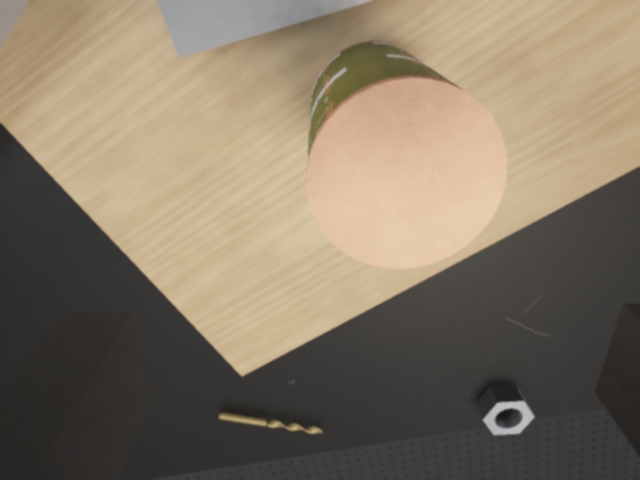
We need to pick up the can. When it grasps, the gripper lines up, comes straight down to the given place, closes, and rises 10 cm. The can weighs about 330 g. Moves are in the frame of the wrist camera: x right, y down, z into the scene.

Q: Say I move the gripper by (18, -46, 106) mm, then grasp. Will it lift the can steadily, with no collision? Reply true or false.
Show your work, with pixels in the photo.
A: Open fingertips: (278, 182) and (497, 178)
Their height above the table: 84 mm
Way in: clear.
The fingers overlap it by 38 mm from their tips.
Width at the pads: 64 mm
Once gripped, the pads press on it about 5° from head-on.
Weight: about 330 g
Center of mass: (383, 134), 13 mm horizontally from the middle of where it's gripped
The pads can hold that.
Answer: true

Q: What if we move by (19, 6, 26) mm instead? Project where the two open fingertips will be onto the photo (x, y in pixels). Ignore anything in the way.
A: (257, 352) and (620, 346)

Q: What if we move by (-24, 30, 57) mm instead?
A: (131, 407) and (420, 403)

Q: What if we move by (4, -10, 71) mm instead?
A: (231, 276) and (497, 272)
